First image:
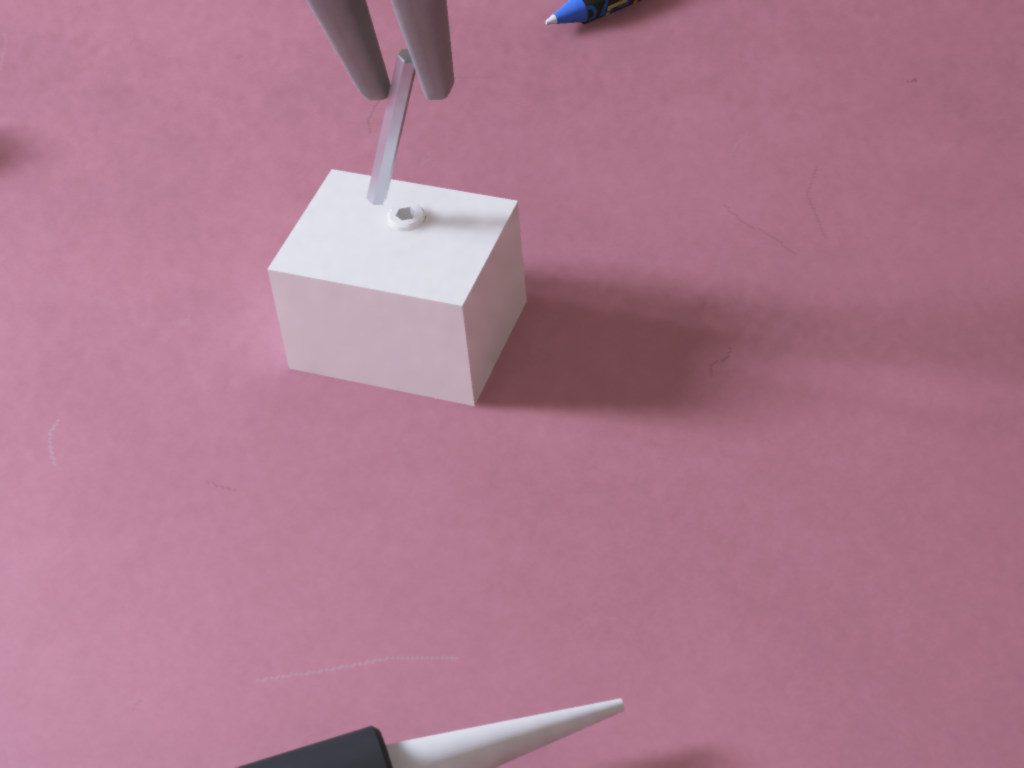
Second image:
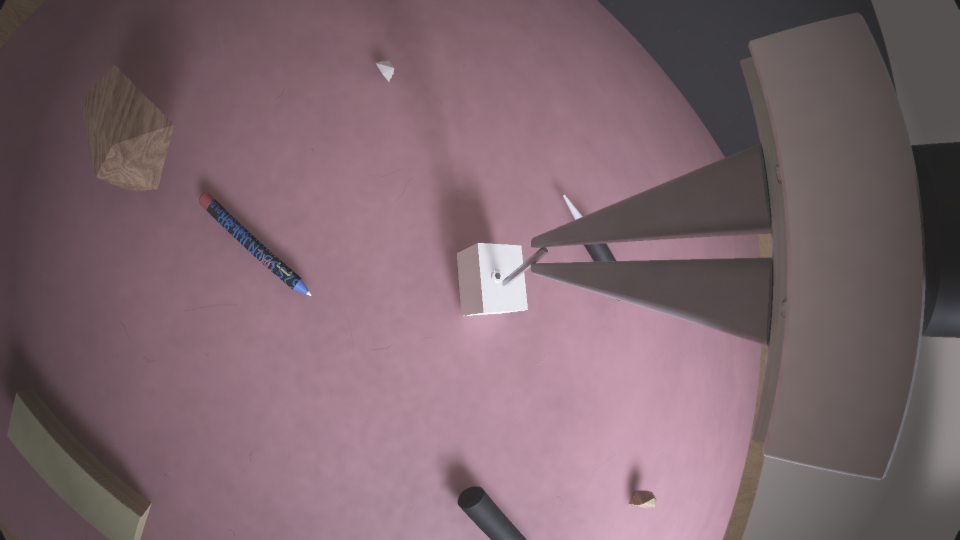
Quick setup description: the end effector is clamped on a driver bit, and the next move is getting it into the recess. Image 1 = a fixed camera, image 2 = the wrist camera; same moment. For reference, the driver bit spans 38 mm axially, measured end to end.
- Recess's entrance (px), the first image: (406, 213)
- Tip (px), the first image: (376, 199)
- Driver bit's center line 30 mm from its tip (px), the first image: (400, 88)
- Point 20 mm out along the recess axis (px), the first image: (394, 132)
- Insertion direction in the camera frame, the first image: [0.07, 0.71, 0.71]
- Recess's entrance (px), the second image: (497, 275)
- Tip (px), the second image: (504, 283)
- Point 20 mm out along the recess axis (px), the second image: (518, 269)
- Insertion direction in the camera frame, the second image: [-0.51, 0.18, 0.84]
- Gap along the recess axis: 3.6 mm
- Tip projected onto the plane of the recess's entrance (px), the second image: (500, 284)
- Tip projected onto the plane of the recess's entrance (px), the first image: (378, 213)
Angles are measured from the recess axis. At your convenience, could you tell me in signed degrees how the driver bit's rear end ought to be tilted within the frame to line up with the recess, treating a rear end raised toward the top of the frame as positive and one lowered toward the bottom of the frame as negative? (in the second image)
-17°
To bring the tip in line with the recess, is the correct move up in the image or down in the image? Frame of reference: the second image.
Up
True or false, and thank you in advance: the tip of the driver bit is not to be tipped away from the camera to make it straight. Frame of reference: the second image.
False
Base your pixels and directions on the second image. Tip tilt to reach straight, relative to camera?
5° away from the camera.
